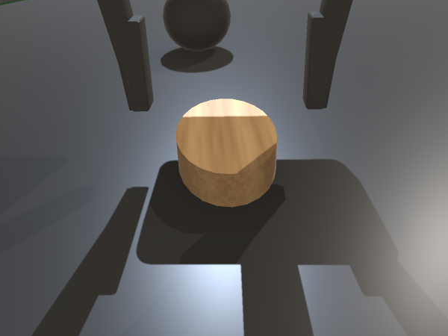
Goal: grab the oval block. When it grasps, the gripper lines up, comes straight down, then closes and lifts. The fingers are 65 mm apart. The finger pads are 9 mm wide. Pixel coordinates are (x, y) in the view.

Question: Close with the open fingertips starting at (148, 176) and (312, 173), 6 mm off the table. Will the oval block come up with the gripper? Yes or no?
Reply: Yes
